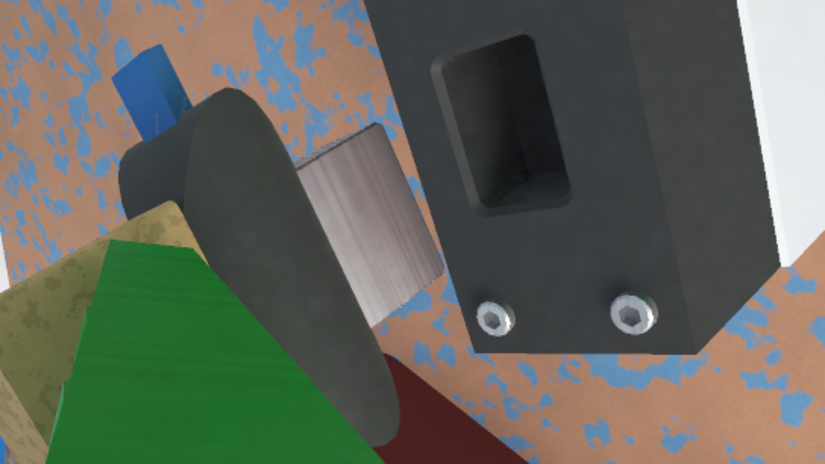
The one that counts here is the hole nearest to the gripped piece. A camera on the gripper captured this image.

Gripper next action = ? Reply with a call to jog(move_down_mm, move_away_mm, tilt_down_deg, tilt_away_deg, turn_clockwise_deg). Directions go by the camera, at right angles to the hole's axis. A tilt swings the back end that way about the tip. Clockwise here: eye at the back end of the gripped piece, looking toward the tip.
jog(-0.2, 0.2, -1, -1, 7)
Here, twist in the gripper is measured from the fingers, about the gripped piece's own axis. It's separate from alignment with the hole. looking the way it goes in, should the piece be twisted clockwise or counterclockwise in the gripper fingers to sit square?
counterclockwise
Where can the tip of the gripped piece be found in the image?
(379, 208)
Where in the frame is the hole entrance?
(500, 130)
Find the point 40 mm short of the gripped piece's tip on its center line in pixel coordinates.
(56, 424)
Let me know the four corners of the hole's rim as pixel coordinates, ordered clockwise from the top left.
(434, 64), (526, 33), (568, 198), (477, 212)
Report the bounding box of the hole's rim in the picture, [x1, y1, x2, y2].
[434, 33, 568, 212]
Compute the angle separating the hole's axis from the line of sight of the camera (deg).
38°
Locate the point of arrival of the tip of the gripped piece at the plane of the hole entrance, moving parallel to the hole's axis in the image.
(502, 130)
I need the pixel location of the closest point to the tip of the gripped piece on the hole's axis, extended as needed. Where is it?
(377, 208)
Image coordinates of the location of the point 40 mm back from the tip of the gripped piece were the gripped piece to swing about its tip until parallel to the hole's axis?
(53, 416)
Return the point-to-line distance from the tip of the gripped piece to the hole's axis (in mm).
0 mm
